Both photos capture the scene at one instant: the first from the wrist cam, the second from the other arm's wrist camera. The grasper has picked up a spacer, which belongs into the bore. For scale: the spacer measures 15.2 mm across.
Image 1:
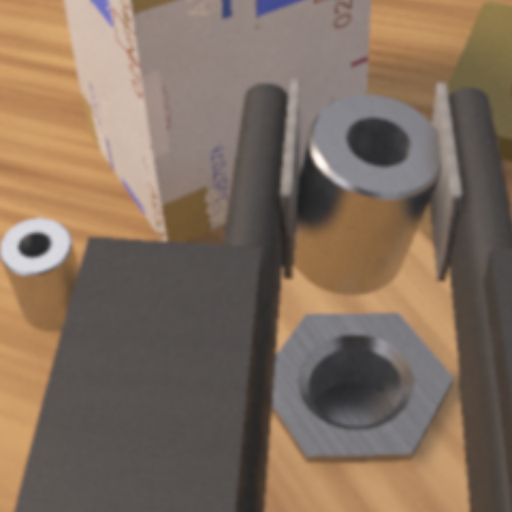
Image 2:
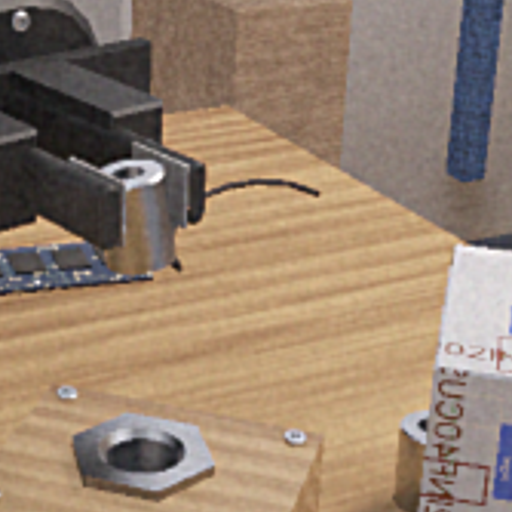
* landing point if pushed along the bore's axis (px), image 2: (136, 435)
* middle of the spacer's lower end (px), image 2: (142, 259)
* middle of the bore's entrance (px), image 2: (142, 449)
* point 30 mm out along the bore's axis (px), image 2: (145, 325)
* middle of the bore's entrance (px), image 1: (355, 380)
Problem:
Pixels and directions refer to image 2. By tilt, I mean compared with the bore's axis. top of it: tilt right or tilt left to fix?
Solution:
right
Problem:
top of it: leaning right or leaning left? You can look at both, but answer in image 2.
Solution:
left
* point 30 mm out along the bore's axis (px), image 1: (364, 271)
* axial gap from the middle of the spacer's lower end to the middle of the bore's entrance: 42.4 mm
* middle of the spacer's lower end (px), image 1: (345, 244)
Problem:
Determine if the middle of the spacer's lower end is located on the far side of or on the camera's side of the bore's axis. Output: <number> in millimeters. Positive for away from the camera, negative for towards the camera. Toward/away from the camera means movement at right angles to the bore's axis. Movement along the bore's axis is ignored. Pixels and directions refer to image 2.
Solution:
6.2
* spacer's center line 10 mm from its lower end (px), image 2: (134, 216)
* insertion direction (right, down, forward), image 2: [-0.02, 0.94, 0.34]
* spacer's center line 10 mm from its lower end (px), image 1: (361, 196)
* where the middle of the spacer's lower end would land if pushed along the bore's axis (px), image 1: (337, 408)
